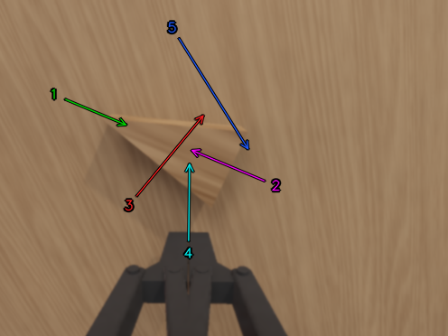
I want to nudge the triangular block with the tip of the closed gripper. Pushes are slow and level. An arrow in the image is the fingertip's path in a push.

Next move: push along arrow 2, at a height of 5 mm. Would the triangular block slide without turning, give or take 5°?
Yes
